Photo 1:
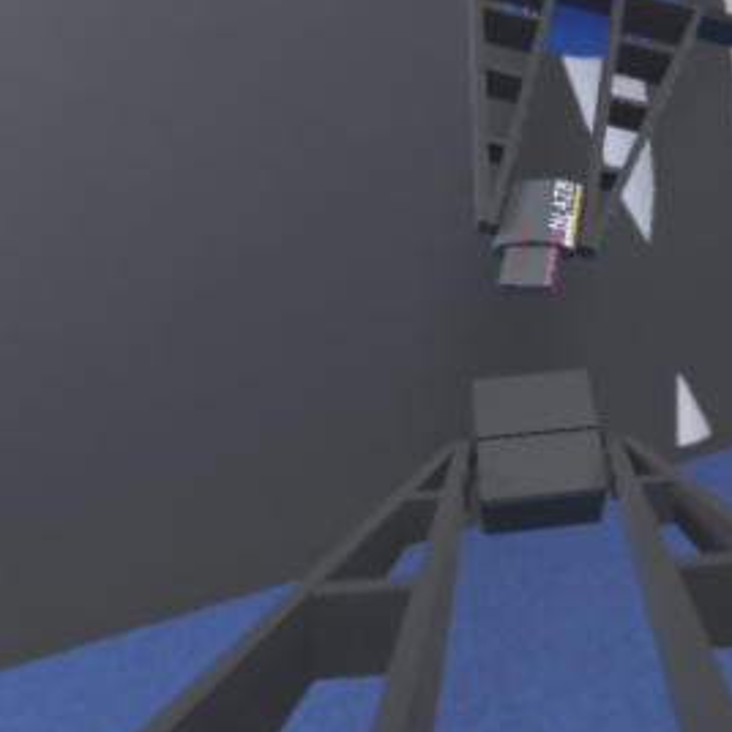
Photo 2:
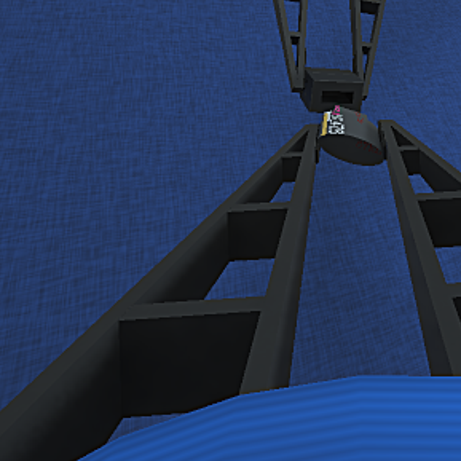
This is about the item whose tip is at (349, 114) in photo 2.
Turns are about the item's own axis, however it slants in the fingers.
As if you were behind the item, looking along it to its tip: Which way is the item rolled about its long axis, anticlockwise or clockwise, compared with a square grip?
Clockwise
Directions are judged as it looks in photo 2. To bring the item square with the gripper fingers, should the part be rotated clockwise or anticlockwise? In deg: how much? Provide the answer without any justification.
20 deg anticlockwise
